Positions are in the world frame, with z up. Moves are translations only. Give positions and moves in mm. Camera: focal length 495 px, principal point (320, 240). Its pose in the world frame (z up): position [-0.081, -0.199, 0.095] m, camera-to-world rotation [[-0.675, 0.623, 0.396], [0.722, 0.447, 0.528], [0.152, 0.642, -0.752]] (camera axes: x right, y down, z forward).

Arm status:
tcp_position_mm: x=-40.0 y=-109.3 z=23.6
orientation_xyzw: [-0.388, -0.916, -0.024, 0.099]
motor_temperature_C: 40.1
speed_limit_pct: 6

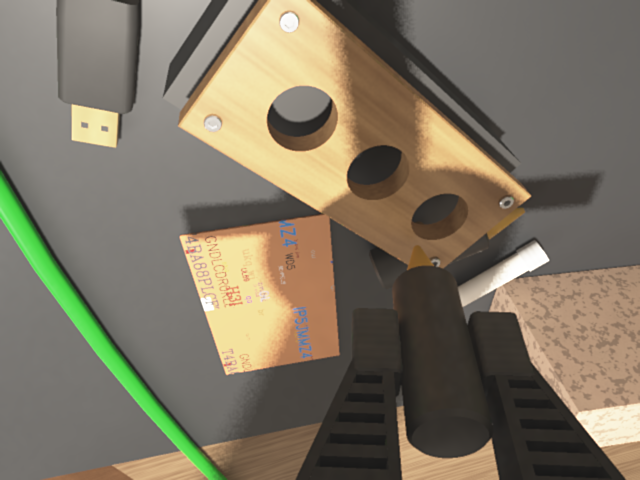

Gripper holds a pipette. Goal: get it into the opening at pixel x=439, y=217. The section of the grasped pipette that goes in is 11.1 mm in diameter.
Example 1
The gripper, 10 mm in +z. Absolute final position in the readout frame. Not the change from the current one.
x=-40.0 y=-109.3 z=33.6
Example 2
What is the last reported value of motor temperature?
40.1 C
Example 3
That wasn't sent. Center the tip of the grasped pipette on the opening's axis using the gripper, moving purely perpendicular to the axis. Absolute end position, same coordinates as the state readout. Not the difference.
x=-50.4 y=-110.6 z=23.6
